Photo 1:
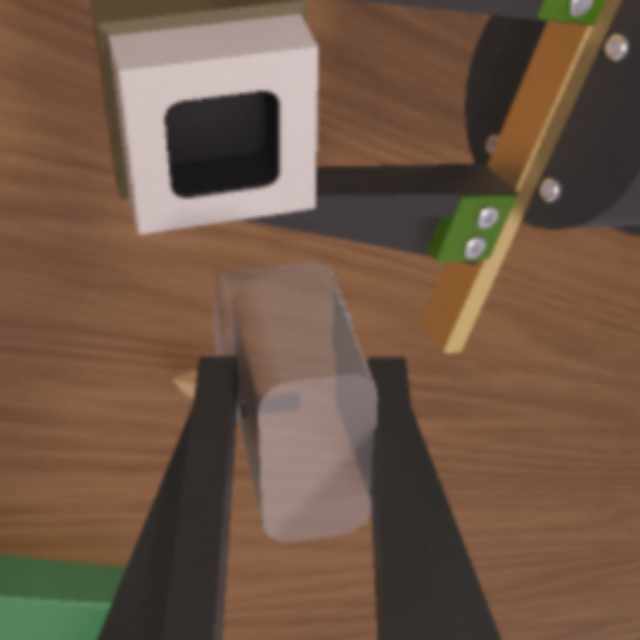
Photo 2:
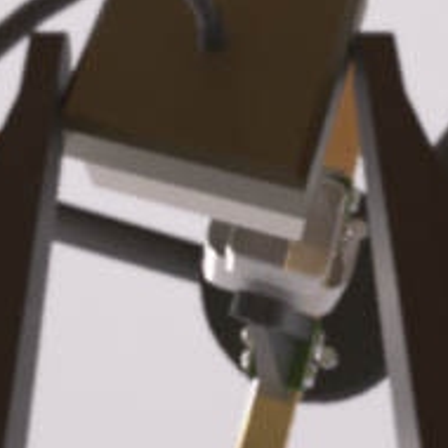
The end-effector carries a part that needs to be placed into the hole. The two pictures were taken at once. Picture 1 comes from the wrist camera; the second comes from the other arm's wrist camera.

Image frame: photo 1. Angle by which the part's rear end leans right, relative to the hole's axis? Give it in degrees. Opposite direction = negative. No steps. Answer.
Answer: -1
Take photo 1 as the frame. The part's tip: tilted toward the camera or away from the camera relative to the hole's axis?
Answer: Away
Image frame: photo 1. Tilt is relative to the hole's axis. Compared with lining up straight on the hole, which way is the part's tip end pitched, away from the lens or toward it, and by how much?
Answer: Away from the lens, 8°
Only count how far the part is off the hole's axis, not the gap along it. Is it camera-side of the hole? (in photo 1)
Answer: No.
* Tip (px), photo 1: (273, 314)
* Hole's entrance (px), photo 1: (224, 146)
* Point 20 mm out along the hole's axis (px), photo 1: (251, 218)
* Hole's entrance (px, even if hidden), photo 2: (226, 120)
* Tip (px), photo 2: (288, 217)
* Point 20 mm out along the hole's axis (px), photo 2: (235, 174)
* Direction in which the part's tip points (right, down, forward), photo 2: [0.02, -0.44, -0.90]
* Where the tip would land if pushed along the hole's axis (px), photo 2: (283, 136)
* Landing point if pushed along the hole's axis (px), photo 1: (229, 190)
